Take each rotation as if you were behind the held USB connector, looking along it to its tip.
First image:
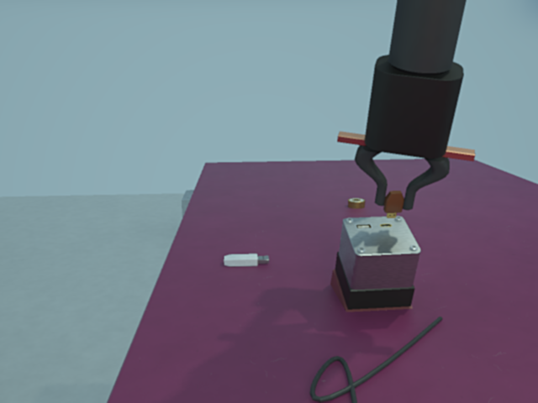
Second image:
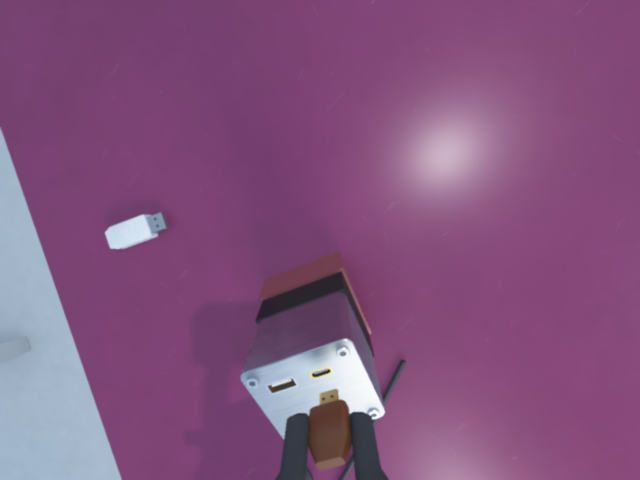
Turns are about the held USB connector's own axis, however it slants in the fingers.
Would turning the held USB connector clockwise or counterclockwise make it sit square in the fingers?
Clockwise
